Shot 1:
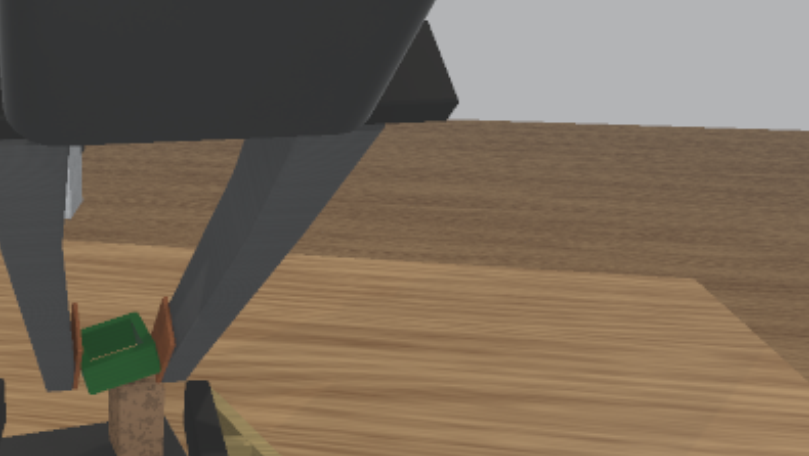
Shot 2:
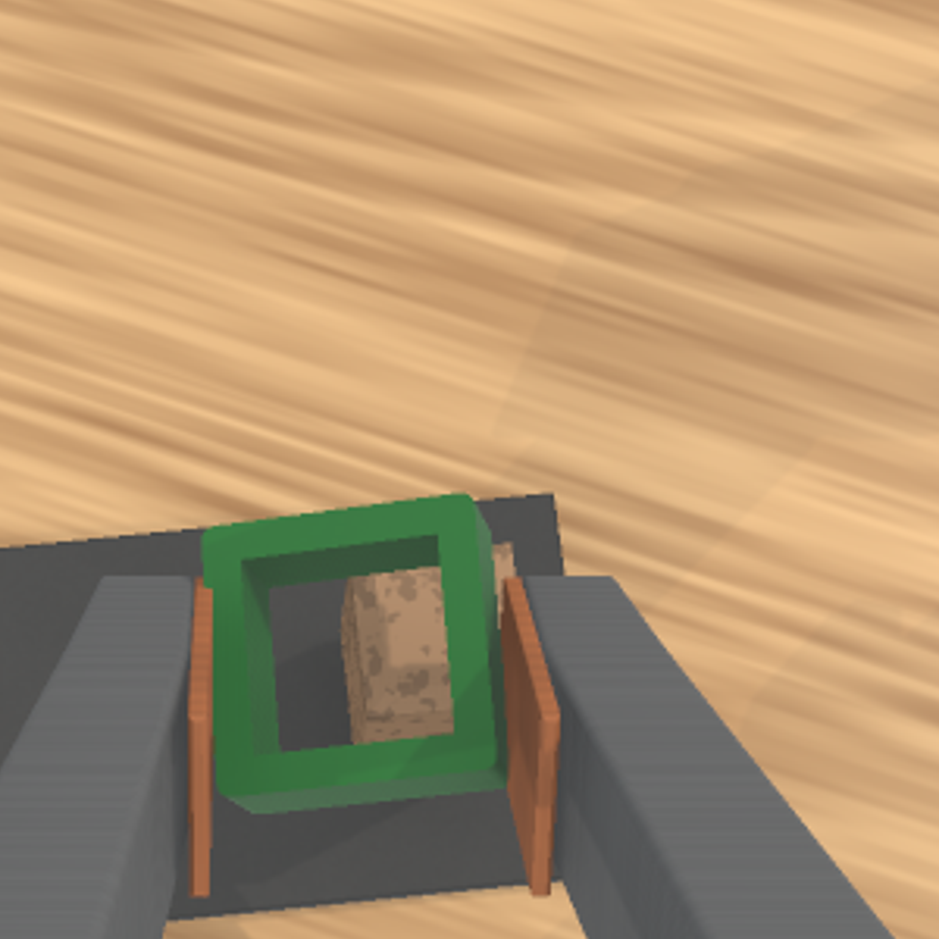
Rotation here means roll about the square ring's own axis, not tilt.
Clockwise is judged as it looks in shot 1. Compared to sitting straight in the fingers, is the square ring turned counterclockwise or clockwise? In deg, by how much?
4° counterclockwise
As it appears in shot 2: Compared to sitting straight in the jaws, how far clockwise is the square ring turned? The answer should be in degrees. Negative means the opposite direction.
-4
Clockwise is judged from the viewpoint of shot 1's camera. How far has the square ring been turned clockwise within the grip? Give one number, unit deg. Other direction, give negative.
-4
